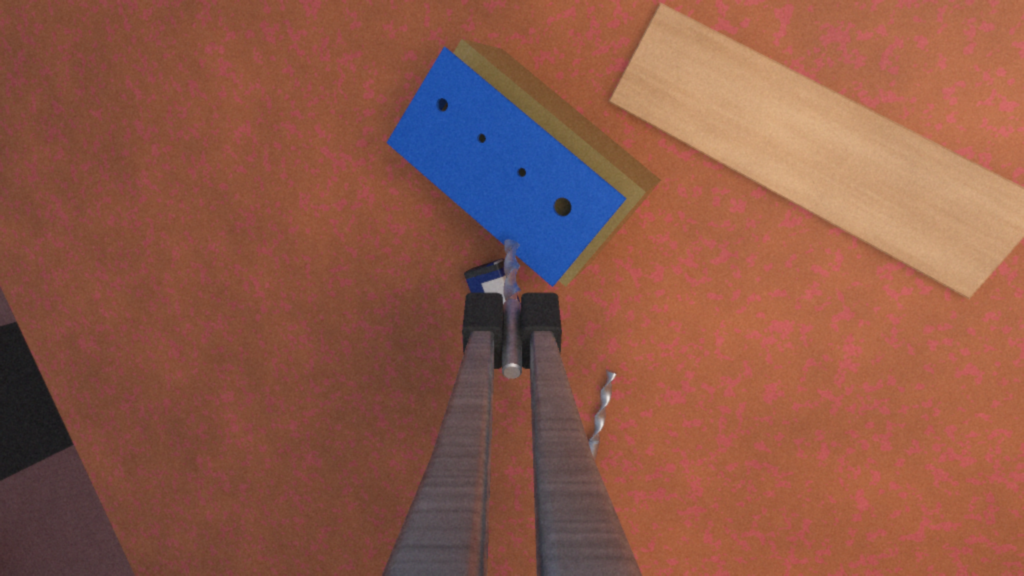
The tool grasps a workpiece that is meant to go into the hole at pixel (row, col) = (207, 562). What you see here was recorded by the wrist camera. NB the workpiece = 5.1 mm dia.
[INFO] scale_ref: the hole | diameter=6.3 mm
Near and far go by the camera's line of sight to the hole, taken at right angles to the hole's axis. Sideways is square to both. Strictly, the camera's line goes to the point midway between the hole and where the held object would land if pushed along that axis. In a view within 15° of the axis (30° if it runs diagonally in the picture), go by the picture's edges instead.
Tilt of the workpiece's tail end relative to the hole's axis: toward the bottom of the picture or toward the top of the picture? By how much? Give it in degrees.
down, 27°
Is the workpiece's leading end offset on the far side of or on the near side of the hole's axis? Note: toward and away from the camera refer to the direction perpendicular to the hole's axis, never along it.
far side
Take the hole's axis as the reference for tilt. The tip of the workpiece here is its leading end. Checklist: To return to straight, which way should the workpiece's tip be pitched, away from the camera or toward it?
The tip should be pitched 8° toward the camera.
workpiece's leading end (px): (512, 243)
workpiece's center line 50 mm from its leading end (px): (512, 339)
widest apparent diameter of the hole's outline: 19 px
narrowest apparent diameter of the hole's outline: 18 px
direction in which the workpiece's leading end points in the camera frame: [0.00, -0.57, 0.82]
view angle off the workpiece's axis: 31°
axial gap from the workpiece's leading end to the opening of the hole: 7.2 mm
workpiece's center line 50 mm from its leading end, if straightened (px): (445, 279)
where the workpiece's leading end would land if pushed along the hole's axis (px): (519, 239)
